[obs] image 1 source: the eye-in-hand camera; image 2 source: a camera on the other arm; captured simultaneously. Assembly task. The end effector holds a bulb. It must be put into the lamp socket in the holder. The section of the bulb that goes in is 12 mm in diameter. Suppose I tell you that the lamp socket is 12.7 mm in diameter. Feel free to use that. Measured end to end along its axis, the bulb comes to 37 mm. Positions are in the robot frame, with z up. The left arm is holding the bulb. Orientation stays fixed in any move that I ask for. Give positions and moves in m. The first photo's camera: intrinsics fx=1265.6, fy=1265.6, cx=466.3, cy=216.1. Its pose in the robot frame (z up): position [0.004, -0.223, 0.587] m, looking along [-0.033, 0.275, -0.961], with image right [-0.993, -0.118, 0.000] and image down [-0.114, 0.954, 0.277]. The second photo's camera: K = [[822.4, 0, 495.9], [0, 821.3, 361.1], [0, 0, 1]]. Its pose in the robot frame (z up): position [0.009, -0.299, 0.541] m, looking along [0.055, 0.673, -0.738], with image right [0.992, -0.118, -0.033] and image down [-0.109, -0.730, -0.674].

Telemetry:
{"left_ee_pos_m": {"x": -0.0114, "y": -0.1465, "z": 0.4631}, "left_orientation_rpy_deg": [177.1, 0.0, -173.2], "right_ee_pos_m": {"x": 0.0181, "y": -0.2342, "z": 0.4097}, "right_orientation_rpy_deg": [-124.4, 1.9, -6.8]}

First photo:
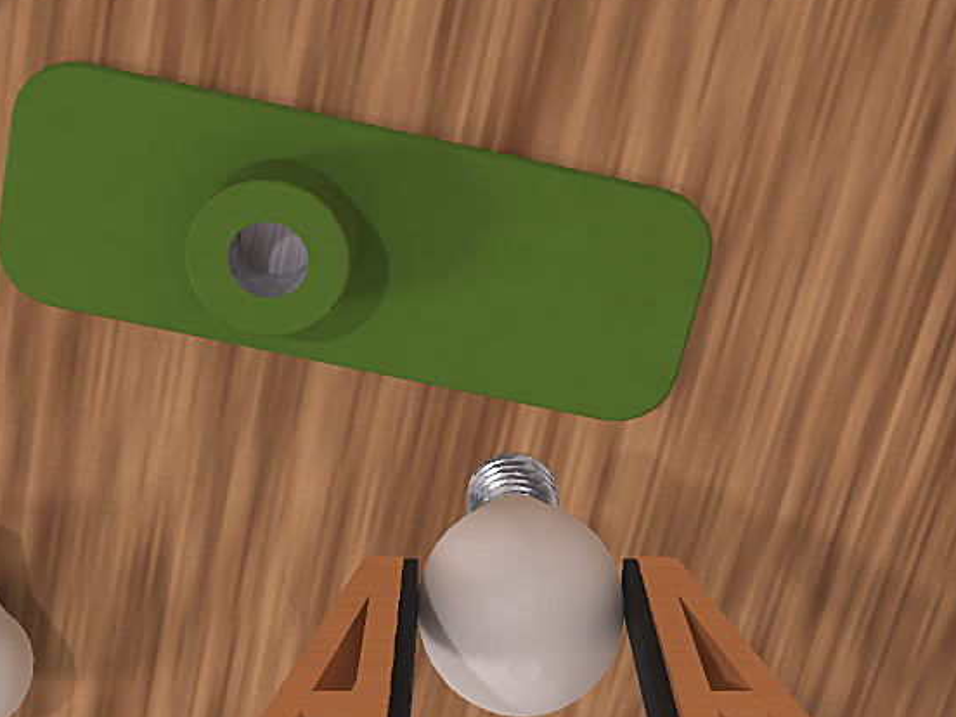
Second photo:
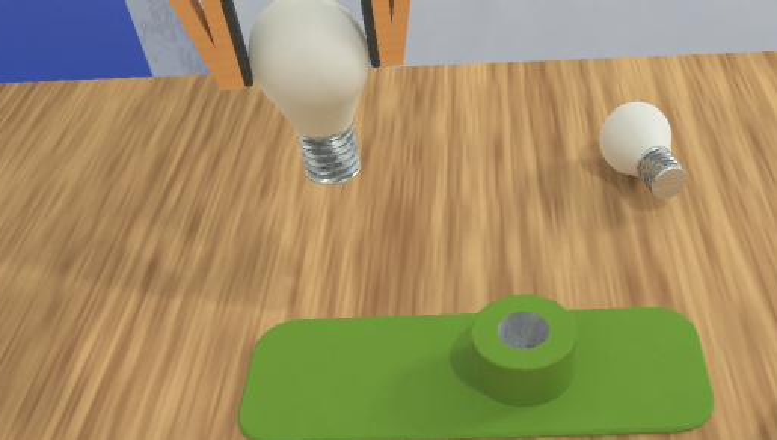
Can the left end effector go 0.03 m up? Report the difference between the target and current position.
{"x": 0.0000, "y": 0.0000, "z": 0.0300}
